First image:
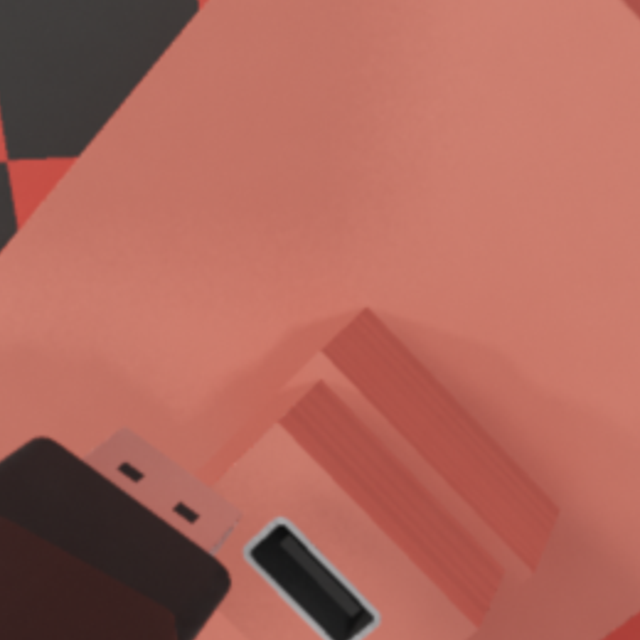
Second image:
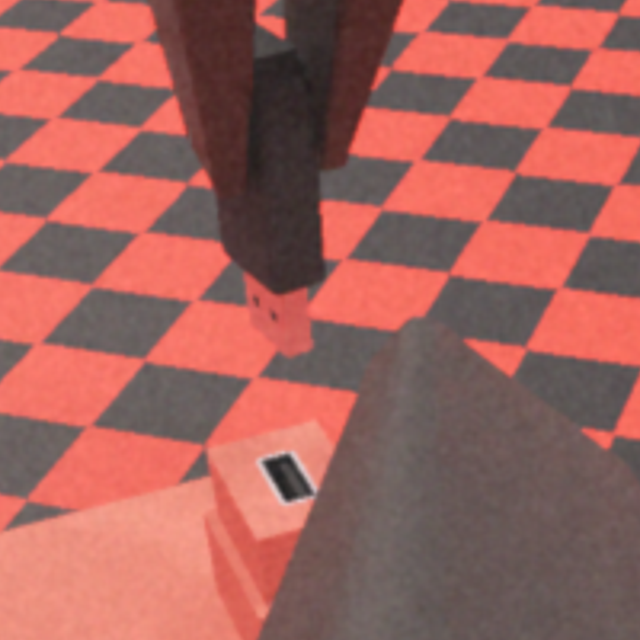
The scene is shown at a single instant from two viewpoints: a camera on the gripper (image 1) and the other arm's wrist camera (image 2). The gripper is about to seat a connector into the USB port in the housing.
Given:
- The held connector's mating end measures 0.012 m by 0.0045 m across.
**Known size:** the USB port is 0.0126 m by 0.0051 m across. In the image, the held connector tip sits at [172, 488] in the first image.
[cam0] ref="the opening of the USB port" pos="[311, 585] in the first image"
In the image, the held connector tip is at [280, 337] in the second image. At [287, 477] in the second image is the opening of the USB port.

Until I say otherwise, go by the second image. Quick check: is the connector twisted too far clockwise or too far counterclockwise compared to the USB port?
counterclockwise
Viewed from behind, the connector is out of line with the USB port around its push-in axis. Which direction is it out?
Counterclockwise
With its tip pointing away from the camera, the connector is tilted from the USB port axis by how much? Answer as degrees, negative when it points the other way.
-0.4
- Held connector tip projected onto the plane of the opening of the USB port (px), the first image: [235, 428]
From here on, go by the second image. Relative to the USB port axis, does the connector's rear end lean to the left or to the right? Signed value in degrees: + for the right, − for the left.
1.4
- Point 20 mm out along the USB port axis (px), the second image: [273, 364]
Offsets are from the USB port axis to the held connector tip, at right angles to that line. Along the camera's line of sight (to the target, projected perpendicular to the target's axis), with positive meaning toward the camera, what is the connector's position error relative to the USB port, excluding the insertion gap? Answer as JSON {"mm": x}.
{"mm": -16}
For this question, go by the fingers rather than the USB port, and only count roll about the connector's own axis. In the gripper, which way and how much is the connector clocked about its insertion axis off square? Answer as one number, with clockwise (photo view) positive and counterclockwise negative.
-8.3°
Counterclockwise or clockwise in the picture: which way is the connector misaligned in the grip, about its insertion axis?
counterclockwise
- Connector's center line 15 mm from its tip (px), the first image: [94, 560]
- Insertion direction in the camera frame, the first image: [0.28, -0.39, 0.87]
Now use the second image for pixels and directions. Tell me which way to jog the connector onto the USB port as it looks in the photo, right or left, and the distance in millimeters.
Left, 2 millimeters
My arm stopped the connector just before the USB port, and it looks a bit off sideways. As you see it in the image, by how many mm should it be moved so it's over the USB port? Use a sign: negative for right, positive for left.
+2 mm
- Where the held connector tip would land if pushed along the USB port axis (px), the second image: [291, 418]
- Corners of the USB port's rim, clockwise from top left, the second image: [259, 460], [290, 452], [316, 495], [285, 503]
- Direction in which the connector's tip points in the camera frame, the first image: [0.27, -0.38, 0.89]
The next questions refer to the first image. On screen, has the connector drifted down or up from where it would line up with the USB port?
Up
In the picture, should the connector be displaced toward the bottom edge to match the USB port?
Yes
